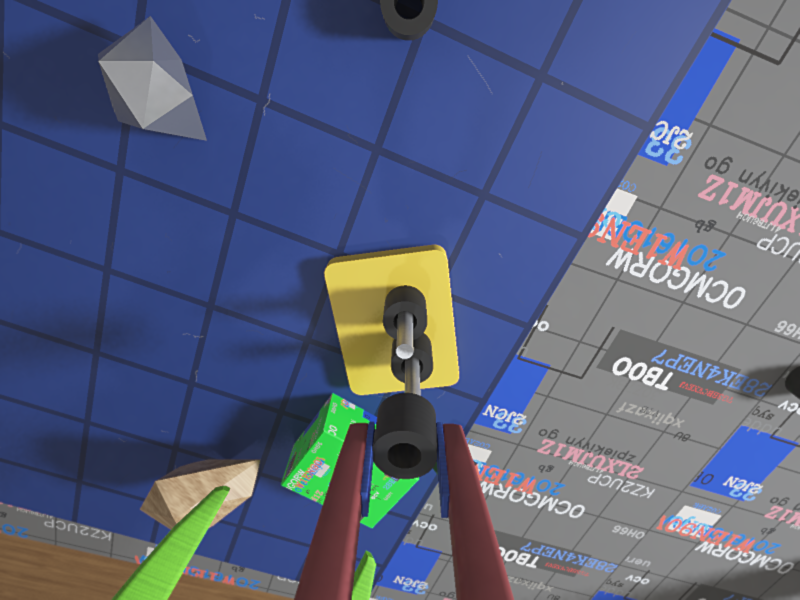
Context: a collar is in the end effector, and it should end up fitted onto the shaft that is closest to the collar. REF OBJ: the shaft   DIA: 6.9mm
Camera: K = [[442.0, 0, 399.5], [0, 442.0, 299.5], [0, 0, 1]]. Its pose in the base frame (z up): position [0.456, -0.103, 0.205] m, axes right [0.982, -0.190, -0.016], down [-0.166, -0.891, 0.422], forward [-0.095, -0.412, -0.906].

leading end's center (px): (406, 415)
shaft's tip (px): (404, 351)
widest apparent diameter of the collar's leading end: 58 px
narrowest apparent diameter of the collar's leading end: 45 px
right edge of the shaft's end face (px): (413, 351)
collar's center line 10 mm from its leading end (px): (405, 435)
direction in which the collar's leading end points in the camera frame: [0.05, -0.44, 0.90]
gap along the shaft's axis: 28.9 mm
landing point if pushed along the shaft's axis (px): (406, 369)
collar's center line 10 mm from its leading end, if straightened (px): (406, 435)
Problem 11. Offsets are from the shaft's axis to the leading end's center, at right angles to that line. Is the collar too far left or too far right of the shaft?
right
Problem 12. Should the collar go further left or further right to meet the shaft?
left
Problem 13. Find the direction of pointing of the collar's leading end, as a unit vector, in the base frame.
[0.04, 0.01, -1.00]
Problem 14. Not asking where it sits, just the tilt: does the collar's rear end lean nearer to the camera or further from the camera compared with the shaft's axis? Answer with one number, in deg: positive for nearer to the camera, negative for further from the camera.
-1
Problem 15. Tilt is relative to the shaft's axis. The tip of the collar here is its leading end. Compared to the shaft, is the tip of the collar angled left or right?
Right.
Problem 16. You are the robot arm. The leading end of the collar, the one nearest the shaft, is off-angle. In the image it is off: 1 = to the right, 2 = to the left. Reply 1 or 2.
1
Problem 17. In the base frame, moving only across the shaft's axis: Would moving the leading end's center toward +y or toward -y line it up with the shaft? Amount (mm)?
+y, 8.4 mm
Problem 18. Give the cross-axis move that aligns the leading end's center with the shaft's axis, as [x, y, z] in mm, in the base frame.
[0.7, 8.4, 0.0]
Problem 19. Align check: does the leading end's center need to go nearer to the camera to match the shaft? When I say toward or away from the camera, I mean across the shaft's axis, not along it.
yes
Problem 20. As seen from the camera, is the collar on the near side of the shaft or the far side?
far
